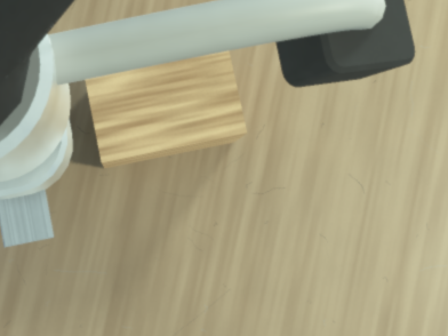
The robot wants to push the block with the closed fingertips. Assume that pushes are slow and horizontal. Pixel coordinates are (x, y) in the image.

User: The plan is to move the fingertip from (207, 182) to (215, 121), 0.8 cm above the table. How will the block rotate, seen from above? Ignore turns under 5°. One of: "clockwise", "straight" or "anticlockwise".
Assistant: anticlockwise
